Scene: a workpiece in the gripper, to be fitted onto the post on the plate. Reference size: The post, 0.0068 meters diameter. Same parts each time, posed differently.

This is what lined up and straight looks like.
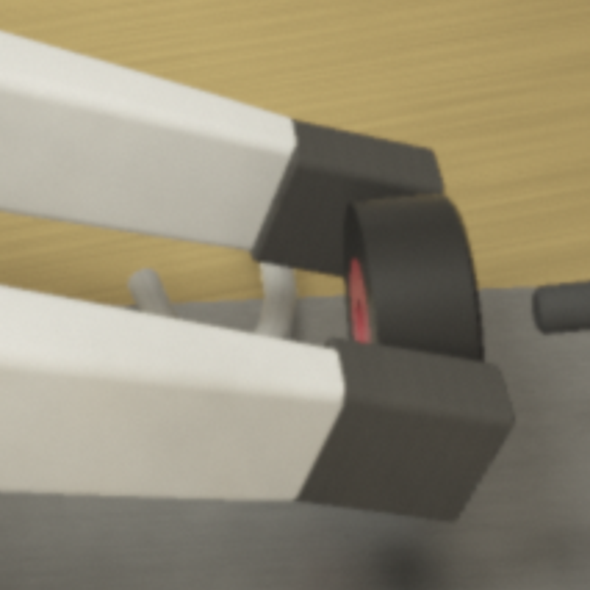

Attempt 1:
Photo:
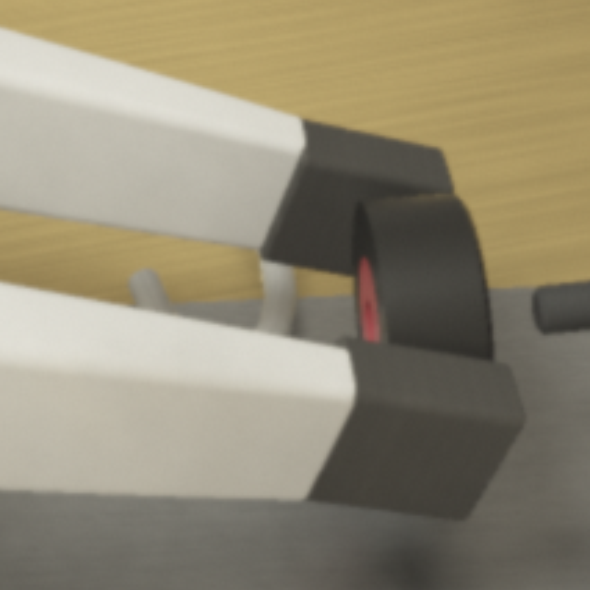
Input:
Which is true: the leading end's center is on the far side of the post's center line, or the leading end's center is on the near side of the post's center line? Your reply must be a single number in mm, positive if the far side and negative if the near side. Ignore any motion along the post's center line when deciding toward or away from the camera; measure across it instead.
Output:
0.0
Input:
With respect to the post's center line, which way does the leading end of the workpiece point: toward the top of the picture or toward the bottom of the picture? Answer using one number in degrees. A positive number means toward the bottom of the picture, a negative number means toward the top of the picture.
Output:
0
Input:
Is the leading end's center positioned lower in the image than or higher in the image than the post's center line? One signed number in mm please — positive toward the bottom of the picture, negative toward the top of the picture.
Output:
0.0

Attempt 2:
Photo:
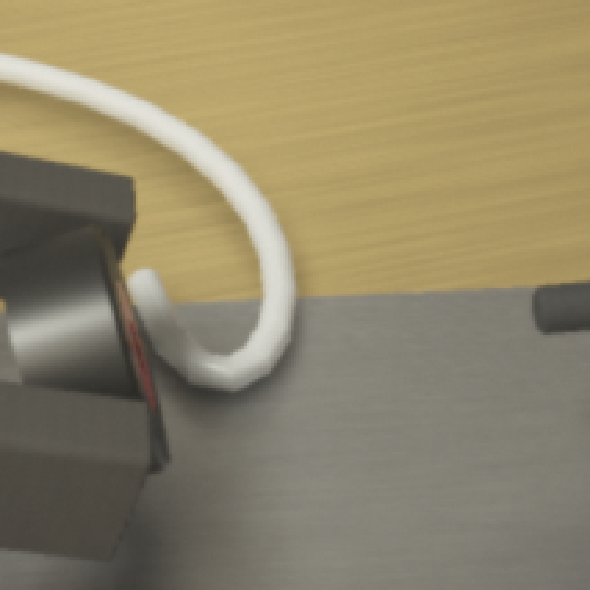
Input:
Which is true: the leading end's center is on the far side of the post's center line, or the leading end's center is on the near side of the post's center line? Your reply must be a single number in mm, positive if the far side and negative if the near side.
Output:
+1.5
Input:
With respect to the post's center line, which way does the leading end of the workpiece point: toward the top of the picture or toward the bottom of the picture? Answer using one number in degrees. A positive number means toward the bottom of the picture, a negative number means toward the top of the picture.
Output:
-11
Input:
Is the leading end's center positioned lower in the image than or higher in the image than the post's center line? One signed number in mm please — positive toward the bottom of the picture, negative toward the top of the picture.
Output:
-0.4

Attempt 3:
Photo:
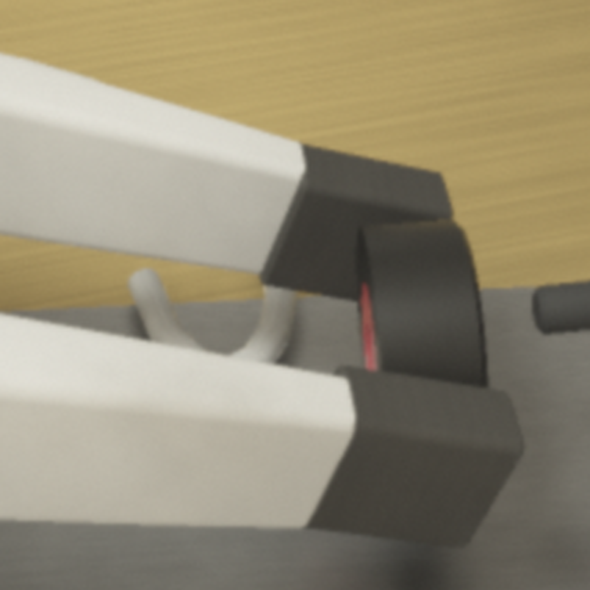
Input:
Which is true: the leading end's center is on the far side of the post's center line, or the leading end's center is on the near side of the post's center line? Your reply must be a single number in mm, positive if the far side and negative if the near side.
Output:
+0.7
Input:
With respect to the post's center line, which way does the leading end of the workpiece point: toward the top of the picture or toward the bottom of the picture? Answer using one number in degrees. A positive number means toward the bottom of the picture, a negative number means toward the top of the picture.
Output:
+1
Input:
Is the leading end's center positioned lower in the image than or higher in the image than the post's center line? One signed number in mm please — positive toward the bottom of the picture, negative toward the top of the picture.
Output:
+3.6
